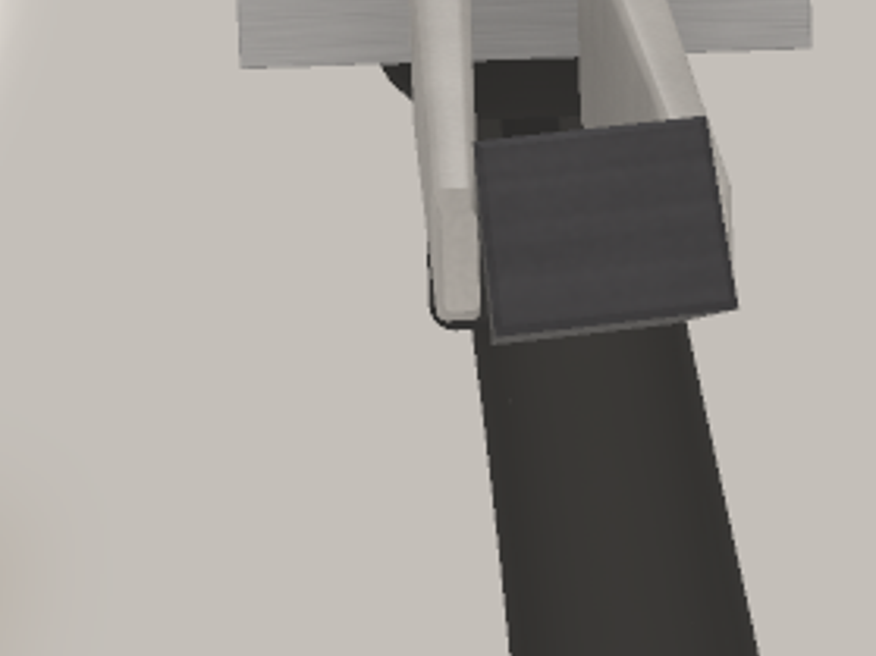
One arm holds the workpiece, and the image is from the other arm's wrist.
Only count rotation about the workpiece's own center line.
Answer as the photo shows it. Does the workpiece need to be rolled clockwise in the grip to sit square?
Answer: yes
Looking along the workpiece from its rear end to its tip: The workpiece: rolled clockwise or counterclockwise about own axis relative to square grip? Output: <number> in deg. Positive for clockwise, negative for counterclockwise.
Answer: +4
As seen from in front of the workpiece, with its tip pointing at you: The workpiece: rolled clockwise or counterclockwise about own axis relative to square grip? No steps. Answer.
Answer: counterclockwise
